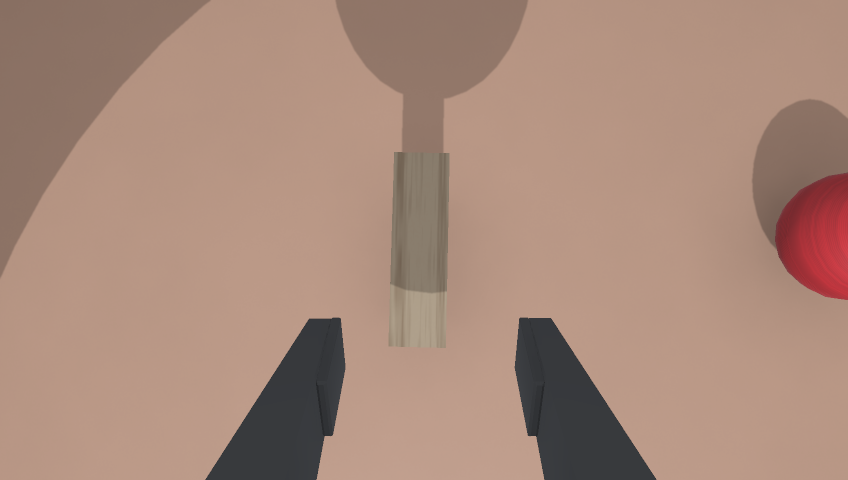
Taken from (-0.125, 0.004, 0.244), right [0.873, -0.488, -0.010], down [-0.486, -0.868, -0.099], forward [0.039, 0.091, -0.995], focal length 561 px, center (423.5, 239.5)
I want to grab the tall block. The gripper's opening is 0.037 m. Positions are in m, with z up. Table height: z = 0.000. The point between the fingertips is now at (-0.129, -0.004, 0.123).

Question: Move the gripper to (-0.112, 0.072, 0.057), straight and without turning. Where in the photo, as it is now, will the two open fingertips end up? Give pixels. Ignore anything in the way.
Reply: (311, 104) and (418, 104)

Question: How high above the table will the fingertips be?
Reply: 0.057 m

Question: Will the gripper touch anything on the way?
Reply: Yes

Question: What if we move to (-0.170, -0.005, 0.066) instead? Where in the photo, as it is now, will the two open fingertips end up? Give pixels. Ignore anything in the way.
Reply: (257, 392) and (375, 392)

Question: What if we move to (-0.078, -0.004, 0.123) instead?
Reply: (551, 225) and (722, 225)

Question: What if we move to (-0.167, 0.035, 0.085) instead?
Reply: (182, 273) and (312, 272)

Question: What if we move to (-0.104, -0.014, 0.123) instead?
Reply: (467, 324) and (641, 324)

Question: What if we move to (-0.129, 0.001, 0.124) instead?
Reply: (330, 320) and (505, 320)

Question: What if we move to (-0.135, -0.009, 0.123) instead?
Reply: (329, 376) and (503, 376)
